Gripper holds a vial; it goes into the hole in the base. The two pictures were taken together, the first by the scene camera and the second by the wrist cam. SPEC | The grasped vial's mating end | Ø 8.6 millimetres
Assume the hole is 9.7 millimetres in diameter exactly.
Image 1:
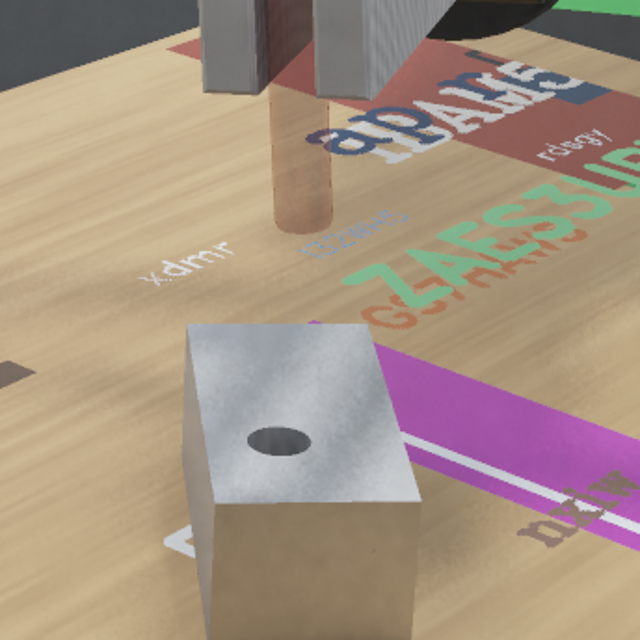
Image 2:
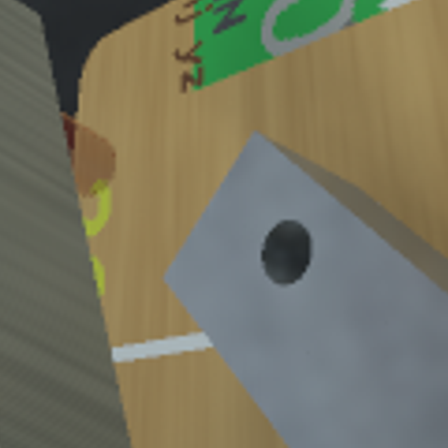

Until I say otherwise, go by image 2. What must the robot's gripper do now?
Tilt the vial's tail end 3.7° toward the bottom of the picture and 4.2° to the far side, pivoting on its tip. Move the vial 1.9 mm toward the top of the picture and 0.5 mm to the near side. Then slide it straight in.
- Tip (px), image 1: (303, 225)
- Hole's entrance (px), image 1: (279, 441)
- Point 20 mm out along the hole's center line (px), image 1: (285, 320)
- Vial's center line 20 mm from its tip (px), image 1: (298, 94)
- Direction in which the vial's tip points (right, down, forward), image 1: [0.03, 0.95, 0.31]
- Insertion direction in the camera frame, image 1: [-0.06, 0.94, 0.34]
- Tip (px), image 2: (96, 169)
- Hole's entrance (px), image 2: (286, 252)
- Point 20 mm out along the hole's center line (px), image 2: (185, 200)
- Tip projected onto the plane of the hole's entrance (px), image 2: (279, 262)
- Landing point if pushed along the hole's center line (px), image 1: (292, 441)
